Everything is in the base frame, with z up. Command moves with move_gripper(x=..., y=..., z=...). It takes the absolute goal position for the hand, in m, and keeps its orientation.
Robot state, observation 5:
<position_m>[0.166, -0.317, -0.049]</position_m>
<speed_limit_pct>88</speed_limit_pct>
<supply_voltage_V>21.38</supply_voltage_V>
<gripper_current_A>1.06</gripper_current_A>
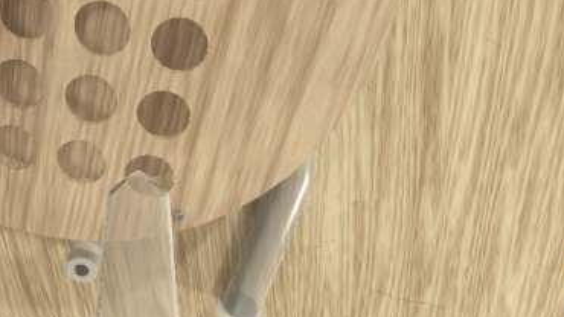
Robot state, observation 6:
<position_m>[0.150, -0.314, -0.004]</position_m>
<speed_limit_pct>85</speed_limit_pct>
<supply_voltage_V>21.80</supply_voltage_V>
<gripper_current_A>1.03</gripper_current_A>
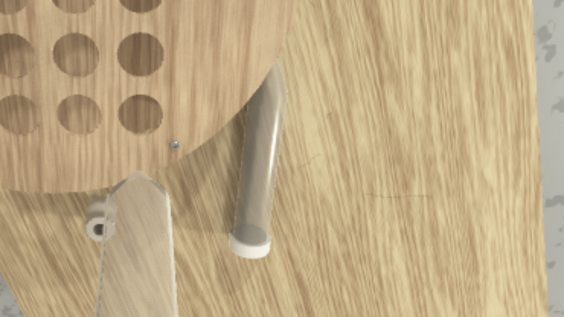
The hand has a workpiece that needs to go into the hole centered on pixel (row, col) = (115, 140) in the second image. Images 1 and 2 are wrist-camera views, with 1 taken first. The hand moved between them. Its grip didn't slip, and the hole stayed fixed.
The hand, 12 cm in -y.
move_gripper(x=0.150, y=-0.434, z=-0.004)
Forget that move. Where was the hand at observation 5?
[0.166, -0.317, -0.049]
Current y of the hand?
-0.314
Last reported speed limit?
85%
